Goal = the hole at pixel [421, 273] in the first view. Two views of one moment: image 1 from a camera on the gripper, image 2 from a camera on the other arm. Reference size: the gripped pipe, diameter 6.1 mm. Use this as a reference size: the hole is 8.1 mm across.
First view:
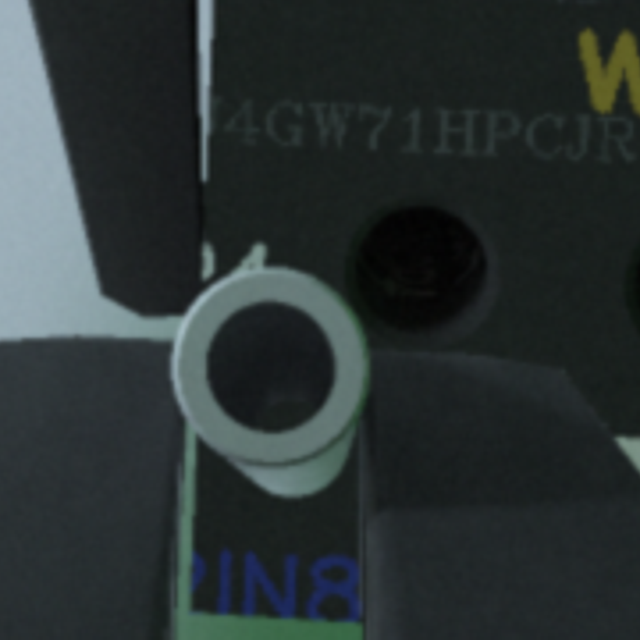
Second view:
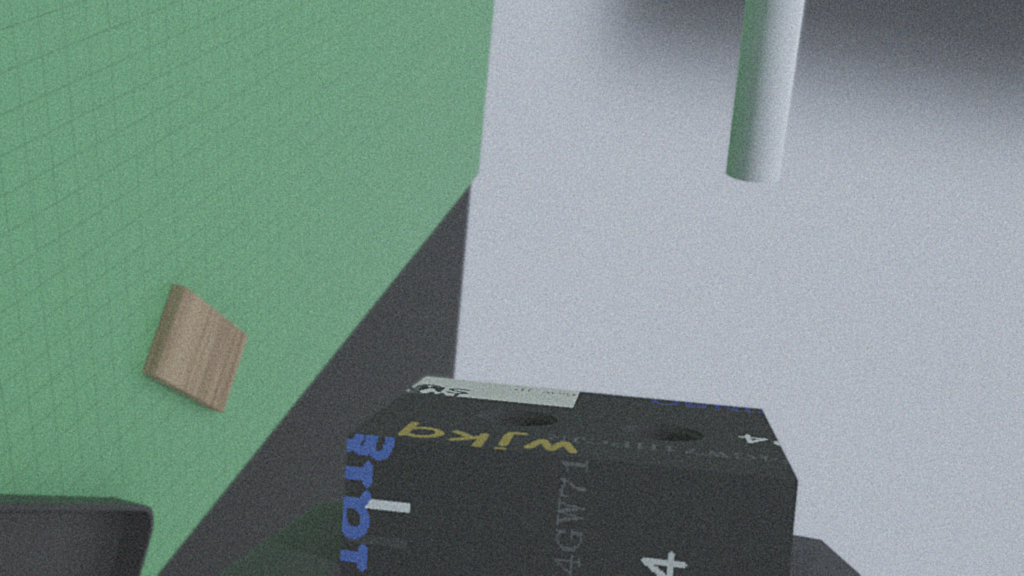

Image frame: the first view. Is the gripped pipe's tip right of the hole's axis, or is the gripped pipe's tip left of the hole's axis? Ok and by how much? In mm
7.7 mm left
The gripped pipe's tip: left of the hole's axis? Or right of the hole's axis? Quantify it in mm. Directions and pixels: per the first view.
7.7 mm left
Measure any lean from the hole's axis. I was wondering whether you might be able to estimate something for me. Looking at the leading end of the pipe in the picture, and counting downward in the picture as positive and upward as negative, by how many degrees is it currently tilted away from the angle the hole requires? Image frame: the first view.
+18°
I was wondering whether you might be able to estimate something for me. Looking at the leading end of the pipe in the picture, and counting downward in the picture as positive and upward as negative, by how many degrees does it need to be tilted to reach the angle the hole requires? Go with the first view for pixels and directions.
-18°
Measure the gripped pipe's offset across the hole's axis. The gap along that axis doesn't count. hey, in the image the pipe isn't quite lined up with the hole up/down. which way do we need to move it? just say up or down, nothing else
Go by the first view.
up
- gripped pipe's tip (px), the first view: (292, 438)
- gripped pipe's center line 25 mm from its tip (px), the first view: (288, 425)
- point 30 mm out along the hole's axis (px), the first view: (436, 418)
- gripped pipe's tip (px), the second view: (752, 174)
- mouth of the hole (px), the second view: (662, 431)
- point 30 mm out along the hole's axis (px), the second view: (684, 172)
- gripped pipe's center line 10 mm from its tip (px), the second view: (763, 88)
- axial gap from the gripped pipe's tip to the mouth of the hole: 30.4 mm
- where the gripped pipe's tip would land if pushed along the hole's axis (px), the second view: (728, 435)
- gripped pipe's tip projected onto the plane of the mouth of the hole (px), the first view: (295, 288)
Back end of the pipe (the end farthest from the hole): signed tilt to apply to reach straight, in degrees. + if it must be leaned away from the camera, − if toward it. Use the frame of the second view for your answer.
18°
